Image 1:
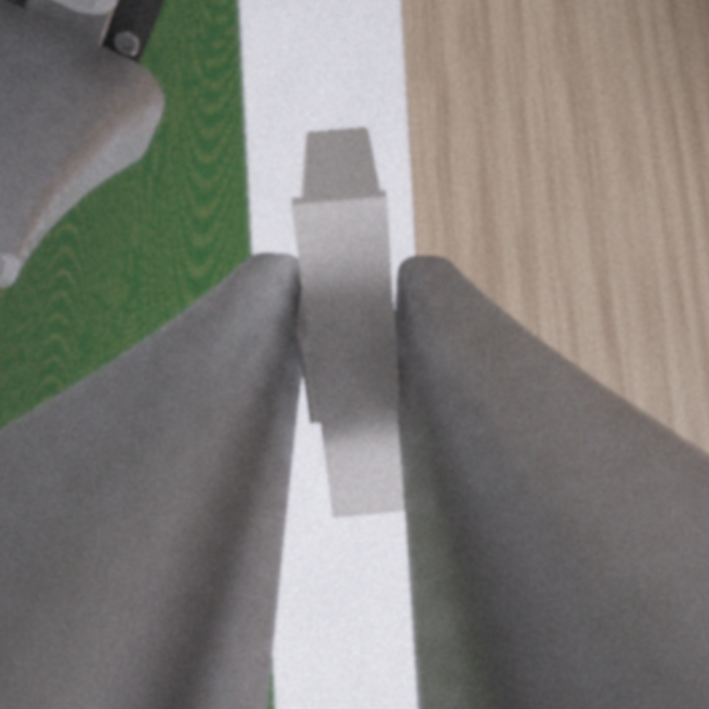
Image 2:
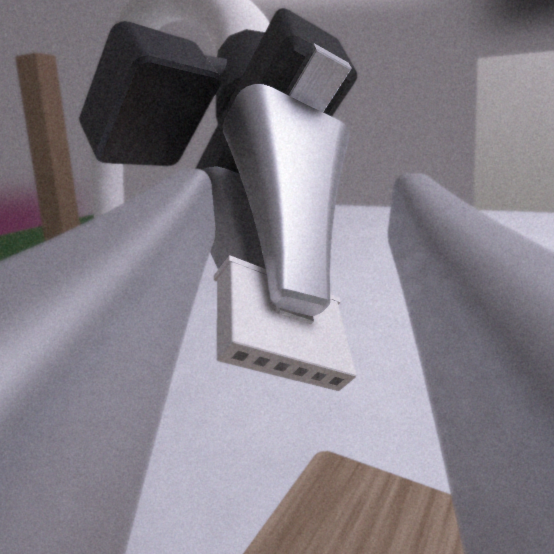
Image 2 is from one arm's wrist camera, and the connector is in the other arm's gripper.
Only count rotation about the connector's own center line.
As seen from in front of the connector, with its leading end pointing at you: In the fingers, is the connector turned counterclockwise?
no
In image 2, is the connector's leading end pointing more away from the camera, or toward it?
toward
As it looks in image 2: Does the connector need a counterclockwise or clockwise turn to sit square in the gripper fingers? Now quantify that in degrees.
counterclockwise, 6 degrees
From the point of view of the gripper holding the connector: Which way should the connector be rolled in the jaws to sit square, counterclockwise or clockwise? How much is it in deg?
clockwise, 6 degrees
